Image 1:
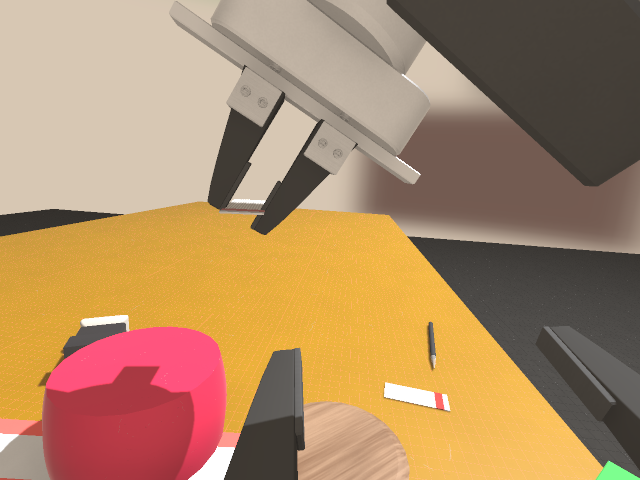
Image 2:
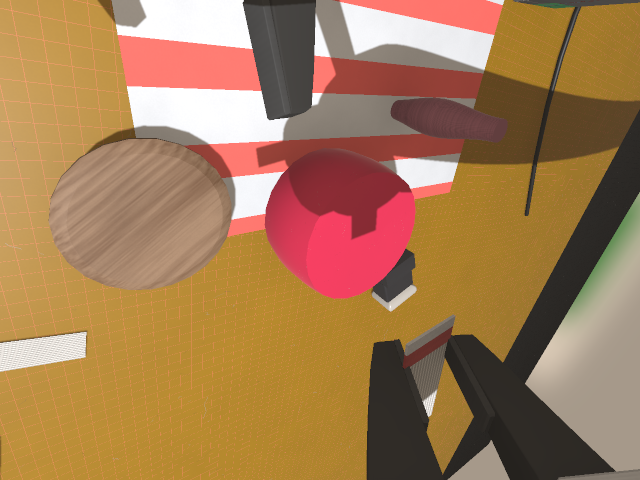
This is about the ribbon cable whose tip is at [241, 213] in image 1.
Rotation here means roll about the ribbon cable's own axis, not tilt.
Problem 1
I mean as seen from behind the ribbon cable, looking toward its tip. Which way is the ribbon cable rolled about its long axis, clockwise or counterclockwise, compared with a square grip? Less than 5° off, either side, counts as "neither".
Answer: clockwise
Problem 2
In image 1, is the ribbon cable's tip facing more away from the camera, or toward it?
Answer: toward
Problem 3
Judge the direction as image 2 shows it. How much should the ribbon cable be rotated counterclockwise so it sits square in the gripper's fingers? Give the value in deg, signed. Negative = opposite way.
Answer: -29
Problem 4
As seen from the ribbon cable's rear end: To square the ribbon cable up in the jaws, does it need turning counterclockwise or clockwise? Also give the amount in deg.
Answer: 29° counterclockwise
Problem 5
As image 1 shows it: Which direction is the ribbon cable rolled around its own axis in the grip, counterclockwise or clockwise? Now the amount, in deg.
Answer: 29° counterclockwise
